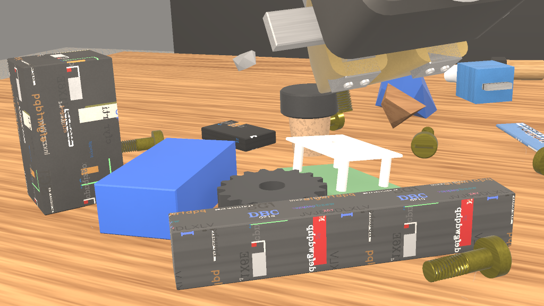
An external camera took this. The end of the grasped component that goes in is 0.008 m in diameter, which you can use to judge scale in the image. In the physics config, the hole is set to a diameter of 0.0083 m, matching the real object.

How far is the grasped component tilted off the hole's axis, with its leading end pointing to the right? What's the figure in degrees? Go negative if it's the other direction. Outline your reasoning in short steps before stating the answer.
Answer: Leading end at [345, 111]
10 mm back along its center line: [342, 92]
If it were straight, that would be at [347, 92]
The difference has a component of 4.9 px to the left
At about 1.94 px/mm, that's 4.9 / 1.94 = 2.5 mm
Its back end leans asin(2.5 / 10) = 14° that way, so its leading end points to the right
Final answer: 14
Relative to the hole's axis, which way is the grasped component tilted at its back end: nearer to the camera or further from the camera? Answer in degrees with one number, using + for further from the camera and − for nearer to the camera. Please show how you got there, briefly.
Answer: If it were straight, the grasped component would be seen about 81° from end-on
It's seen about 84° from end-on
Its back end leans 84 - 81 = 3° further from the camera, so its leading end points nearer to the camera
Final answer: 3
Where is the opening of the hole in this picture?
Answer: [339, 142]
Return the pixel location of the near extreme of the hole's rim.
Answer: [339, 144]
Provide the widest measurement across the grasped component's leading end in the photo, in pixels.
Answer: 15
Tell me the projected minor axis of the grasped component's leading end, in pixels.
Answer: 1
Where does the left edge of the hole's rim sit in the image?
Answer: [331, 141]
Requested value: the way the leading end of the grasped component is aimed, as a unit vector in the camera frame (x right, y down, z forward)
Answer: [0.17, 0.97, 0.15]
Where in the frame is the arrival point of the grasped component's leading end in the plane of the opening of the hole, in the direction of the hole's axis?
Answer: [342, 144]
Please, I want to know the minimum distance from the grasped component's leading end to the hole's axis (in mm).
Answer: 4.6
